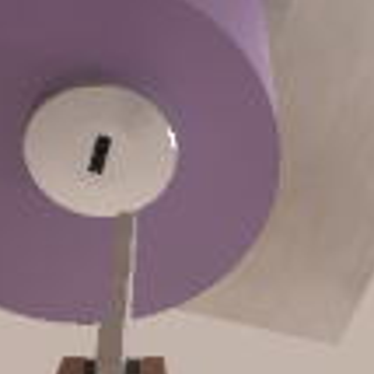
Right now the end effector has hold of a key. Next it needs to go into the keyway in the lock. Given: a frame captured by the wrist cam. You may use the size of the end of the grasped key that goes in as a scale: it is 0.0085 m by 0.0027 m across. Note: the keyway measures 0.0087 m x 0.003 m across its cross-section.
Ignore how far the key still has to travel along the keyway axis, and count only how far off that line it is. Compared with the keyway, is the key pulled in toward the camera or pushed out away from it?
Pushed out

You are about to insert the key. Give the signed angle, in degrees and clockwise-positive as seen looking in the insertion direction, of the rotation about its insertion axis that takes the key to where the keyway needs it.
+17°

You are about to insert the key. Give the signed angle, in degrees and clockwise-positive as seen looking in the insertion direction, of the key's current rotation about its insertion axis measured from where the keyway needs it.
-17°

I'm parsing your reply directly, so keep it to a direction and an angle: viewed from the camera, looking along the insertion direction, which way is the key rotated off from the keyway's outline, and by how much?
counterclockwise 17°

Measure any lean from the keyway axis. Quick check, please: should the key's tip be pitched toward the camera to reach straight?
No

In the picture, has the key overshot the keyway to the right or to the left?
It has overshot to the right.
